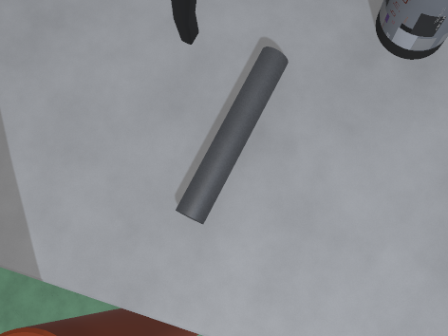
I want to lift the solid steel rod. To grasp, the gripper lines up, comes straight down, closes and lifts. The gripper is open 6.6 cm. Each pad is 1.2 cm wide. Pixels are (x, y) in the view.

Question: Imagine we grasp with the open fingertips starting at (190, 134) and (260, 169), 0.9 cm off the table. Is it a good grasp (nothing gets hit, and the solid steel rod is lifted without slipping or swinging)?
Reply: Yes.
